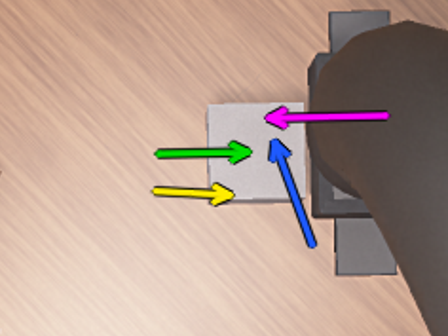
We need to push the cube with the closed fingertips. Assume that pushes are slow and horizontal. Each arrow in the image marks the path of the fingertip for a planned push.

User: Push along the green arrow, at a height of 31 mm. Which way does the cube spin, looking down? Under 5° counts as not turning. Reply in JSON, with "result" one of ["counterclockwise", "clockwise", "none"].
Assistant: {"result": "none"}
